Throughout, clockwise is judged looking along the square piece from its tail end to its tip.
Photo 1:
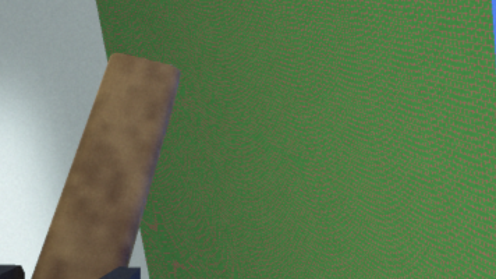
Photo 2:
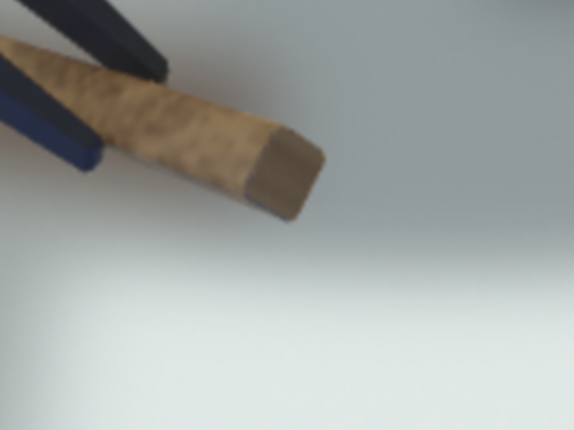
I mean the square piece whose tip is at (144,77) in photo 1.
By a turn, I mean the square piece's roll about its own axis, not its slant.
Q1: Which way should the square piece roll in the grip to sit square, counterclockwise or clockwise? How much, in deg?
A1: counterclockwise, 18°
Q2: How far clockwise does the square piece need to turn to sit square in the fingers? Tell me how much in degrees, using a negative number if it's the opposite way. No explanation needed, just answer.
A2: -18
